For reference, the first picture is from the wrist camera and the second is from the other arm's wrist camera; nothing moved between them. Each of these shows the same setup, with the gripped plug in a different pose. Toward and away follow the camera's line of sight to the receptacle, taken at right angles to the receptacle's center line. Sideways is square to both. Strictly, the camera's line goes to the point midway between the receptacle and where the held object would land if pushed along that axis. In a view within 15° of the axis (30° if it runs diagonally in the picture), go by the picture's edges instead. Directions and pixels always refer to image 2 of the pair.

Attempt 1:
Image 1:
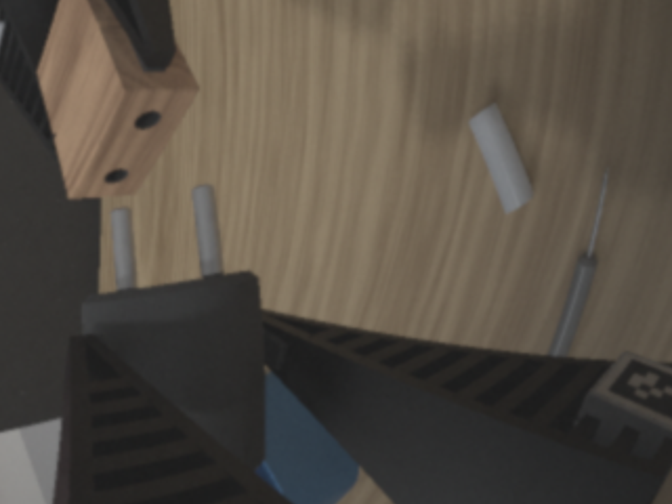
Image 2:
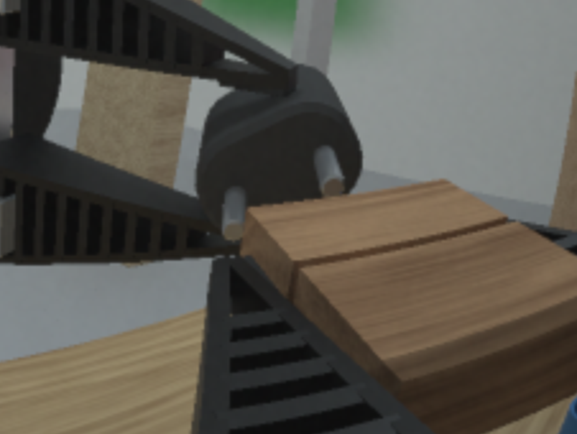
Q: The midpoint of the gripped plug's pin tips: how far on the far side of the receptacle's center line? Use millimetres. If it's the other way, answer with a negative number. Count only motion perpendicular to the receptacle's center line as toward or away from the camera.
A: -2.9

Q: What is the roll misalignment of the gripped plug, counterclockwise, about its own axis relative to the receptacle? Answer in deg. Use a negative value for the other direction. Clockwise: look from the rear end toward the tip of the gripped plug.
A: -29

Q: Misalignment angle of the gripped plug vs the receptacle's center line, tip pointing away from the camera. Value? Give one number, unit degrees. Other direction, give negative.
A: -16

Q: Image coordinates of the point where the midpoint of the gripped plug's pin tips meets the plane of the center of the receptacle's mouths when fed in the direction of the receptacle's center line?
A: (320, 247)

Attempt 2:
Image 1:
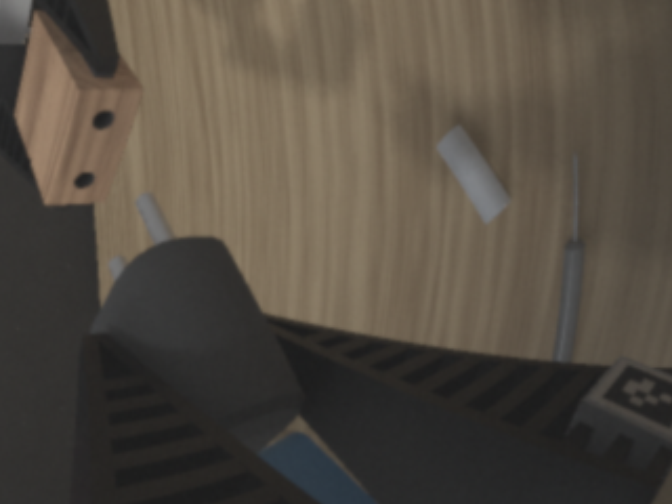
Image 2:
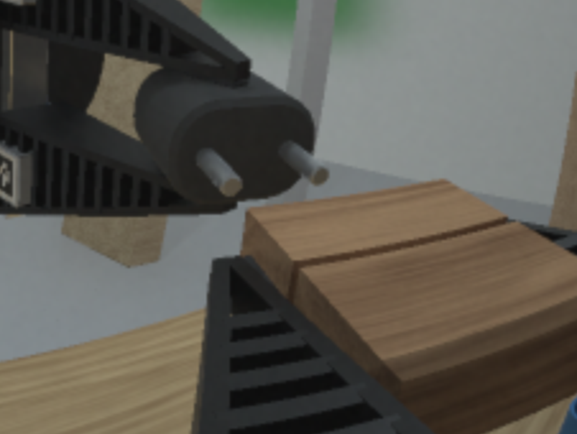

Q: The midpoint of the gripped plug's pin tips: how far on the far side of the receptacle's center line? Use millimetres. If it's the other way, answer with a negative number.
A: 0.0

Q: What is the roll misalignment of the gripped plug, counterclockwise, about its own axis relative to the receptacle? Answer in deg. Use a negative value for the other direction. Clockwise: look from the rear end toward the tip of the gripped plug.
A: 0

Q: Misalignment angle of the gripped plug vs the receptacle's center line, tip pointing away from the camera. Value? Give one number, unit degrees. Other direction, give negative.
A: 0

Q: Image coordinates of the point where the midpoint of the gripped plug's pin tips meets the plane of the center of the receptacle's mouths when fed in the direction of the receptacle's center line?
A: (343, 242)

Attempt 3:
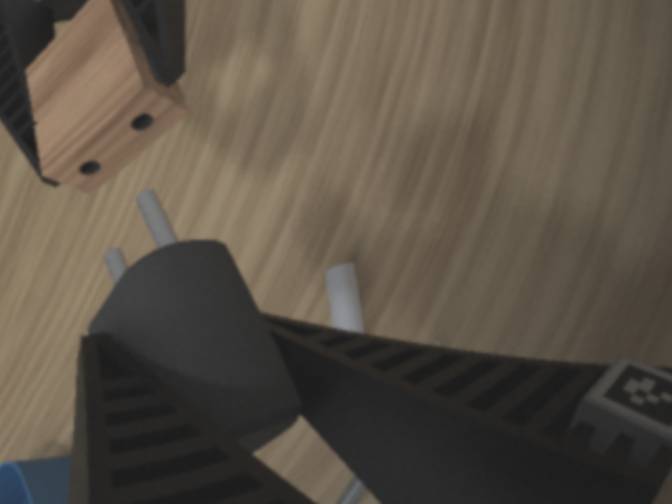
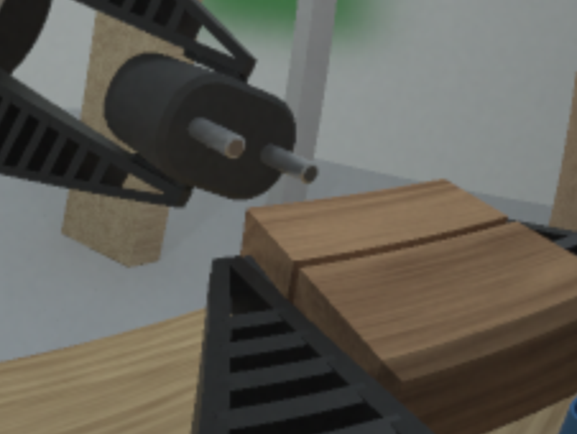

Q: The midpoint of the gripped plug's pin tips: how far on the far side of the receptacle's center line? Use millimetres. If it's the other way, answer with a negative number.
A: -4.6

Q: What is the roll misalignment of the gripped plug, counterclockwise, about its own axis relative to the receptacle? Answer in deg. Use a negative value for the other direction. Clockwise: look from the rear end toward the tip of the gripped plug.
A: 24

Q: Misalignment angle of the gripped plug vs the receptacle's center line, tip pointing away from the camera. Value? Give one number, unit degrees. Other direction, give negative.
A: 3

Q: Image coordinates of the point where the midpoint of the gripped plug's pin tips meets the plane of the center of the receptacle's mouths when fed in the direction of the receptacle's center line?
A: (338, 216)

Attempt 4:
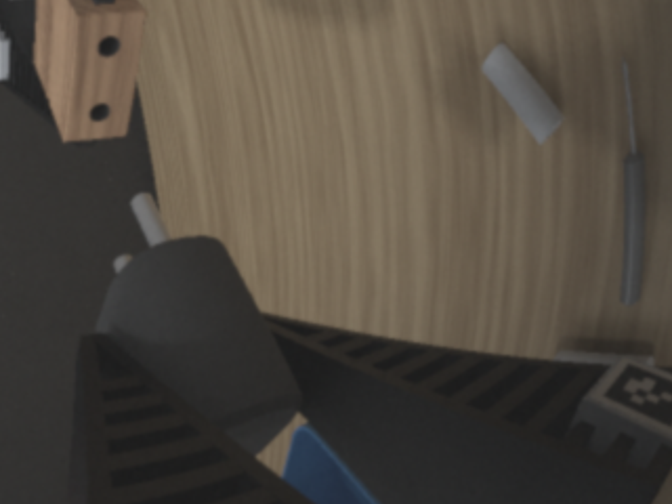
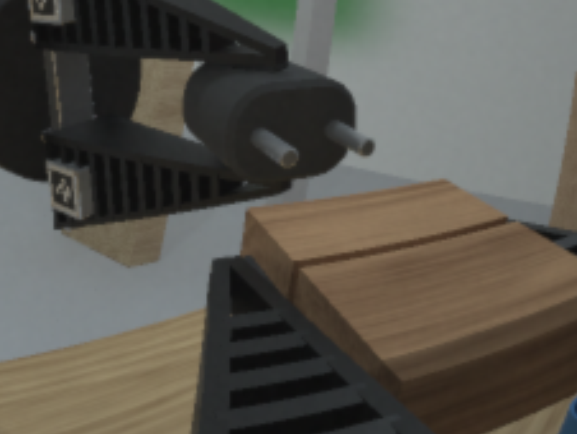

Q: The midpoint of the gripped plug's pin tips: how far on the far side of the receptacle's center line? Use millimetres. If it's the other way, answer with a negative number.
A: 11.1

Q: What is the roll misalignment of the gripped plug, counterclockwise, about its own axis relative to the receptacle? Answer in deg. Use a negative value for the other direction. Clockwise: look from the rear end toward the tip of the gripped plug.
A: 0

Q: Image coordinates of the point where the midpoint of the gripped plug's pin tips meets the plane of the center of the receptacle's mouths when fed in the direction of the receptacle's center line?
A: (422, 219)

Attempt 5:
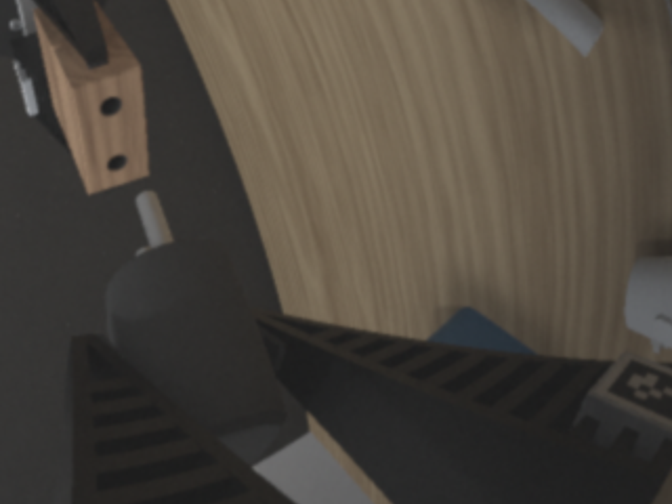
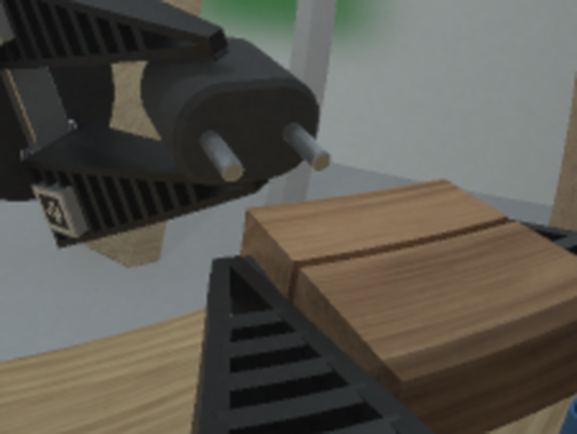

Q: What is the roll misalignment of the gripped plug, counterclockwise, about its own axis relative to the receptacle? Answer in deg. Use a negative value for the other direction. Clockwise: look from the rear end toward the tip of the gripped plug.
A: -1

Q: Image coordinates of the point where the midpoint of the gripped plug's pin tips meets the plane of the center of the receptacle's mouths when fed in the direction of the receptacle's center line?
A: (349, 229)
